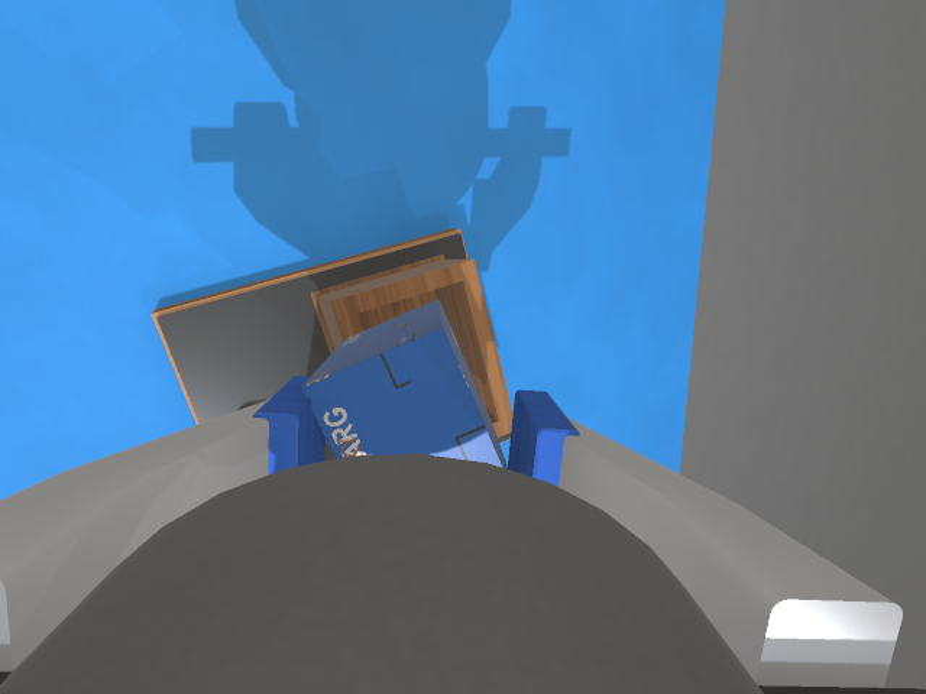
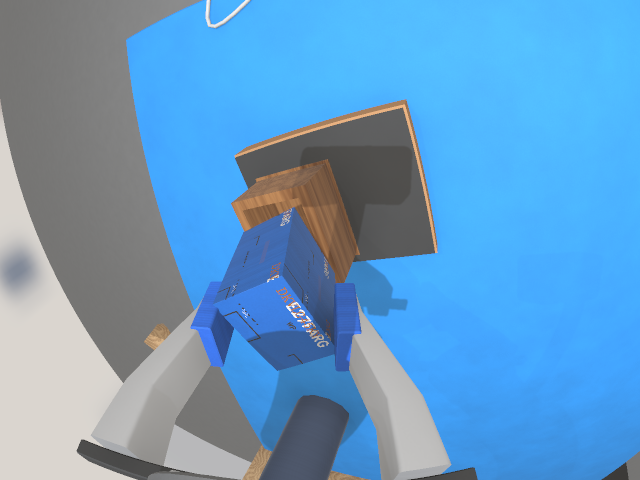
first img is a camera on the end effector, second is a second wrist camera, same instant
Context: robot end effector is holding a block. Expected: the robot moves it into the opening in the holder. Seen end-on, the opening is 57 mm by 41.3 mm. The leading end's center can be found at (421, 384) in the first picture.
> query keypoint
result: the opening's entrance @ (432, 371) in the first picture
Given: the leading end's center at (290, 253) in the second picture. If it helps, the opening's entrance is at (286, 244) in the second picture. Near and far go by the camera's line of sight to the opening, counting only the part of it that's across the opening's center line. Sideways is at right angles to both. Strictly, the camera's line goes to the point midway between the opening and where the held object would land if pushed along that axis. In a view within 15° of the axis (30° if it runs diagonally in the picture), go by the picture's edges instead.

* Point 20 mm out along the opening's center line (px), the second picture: (272, 263)

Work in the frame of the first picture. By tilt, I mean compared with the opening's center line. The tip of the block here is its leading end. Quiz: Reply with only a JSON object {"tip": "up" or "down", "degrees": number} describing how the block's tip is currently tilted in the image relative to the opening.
{"tip": "up", "degrees": 12}

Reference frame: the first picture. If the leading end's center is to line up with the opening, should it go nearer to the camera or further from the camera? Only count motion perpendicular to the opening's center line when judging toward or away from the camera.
Further

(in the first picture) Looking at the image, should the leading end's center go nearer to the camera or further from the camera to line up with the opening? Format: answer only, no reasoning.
Further
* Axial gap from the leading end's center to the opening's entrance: 10.9 mm
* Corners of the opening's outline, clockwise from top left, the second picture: (242, 210), (298, 197), (330, 278), (277, 281)
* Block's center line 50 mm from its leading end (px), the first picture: (418, 437)

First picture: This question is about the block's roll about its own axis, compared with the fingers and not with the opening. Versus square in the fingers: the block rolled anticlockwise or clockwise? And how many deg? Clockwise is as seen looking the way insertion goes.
Anticlockwise, 27 degrees
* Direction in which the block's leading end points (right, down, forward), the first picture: [-0.06, -0.19, 0.98]
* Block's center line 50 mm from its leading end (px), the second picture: (281, 313)
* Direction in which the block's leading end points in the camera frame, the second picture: [0.00, -0.50, 0.87]
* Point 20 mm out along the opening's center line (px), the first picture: (451, 382)
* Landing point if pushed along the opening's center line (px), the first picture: (412, 378)

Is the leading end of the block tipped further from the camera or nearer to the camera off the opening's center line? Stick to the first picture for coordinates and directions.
Further

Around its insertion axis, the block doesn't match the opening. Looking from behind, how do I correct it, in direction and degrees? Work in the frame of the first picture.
Clockwise by 8°

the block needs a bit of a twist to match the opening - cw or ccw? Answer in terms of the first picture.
cw
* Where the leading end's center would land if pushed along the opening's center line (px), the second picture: (297, 243)
